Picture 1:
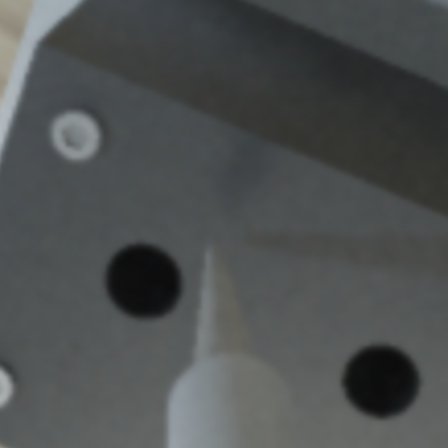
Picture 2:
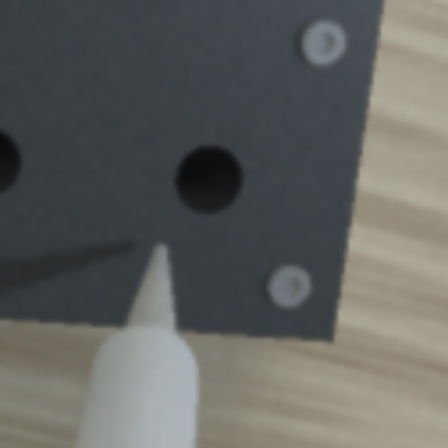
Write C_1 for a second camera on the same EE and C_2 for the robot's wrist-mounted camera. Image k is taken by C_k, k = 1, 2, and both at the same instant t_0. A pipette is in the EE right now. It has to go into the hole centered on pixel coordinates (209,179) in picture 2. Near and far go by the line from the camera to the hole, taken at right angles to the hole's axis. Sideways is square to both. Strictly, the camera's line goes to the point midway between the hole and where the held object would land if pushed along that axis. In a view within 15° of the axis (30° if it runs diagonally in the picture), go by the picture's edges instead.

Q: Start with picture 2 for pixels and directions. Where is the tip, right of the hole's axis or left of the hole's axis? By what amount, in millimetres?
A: 5 mm left
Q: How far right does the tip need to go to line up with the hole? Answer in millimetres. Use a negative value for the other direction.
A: +5
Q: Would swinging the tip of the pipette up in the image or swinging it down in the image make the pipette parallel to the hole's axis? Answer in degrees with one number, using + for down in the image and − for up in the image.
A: +3
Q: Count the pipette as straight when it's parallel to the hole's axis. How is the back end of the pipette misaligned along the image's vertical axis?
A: Tilted down
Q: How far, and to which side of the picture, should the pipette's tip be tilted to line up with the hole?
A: 10° to the left
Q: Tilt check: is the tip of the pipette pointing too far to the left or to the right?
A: right
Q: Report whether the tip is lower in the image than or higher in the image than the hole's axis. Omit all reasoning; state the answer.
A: lower
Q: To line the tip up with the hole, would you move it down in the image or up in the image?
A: up
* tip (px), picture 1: [213, 250]
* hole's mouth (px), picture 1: [143, 282]
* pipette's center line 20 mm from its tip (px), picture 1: [221, 330]
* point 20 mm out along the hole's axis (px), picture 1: [96, 359]
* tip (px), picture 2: [160, 250]
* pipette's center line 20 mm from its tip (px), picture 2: [152, 311]
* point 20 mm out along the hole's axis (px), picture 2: [247, 223]
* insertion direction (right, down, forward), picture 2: [-0.11, -0.39, 0.91]
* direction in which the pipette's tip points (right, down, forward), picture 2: [0.07, -0.43, 0.90]
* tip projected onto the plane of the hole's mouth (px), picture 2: [154, 240]
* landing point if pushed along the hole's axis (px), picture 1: [221, 236]
